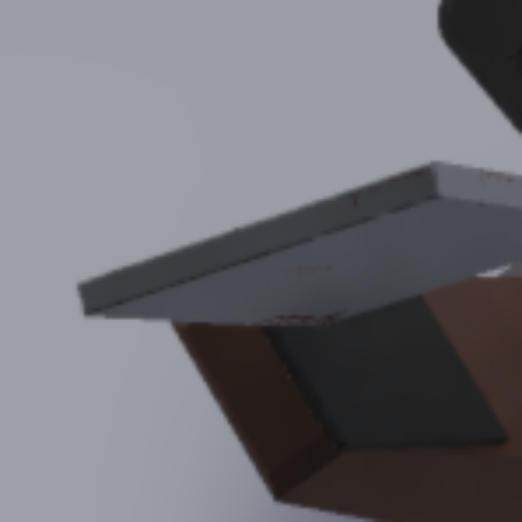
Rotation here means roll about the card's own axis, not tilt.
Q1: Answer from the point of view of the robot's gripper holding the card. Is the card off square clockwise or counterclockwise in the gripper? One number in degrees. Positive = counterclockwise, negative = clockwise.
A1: 18
